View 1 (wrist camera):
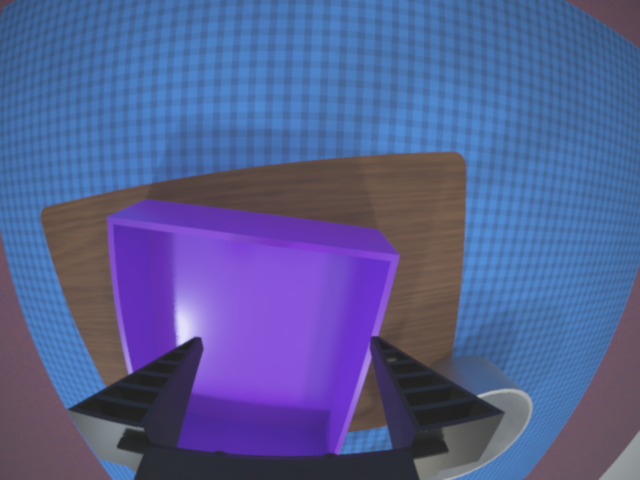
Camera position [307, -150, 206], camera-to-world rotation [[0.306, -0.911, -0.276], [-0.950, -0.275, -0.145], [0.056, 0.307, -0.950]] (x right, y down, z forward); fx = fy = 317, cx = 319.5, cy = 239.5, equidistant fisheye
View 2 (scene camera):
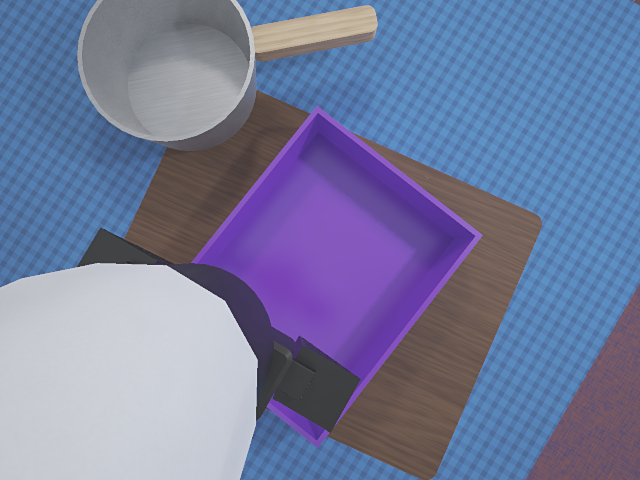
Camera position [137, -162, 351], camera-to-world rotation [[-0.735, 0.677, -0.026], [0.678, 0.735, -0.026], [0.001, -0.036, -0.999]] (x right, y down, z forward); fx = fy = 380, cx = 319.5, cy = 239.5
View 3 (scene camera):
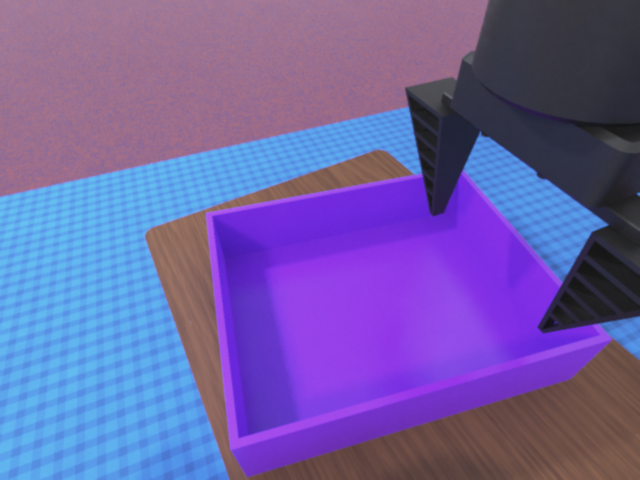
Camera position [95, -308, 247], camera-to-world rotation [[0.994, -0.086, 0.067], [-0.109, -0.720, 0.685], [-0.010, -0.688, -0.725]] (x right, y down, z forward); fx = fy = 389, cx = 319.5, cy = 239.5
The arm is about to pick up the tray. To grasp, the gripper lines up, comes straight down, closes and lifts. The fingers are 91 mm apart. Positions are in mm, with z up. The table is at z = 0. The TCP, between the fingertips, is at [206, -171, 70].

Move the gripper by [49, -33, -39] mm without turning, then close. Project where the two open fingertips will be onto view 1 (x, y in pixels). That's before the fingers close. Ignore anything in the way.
[286, 253] and [432, 251]

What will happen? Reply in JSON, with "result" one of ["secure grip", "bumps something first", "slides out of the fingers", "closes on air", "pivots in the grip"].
{"result": "secure grip"}

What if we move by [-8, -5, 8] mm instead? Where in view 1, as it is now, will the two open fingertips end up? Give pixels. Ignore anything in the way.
[206, 364] and [376, 363]

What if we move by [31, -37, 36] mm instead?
[276, 360] and [481, 344]

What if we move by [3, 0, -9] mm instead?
[207, 329] and [369, 328]

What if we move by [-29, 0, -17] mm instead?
[204, 361] and [347, 362]

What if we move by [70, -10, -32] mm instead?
[257, 213] and [418, 212]

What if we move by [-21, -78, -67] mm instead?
[319, 337] and [429, 331]

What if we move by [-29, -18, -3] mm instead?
[227, 382] and [377, 380]
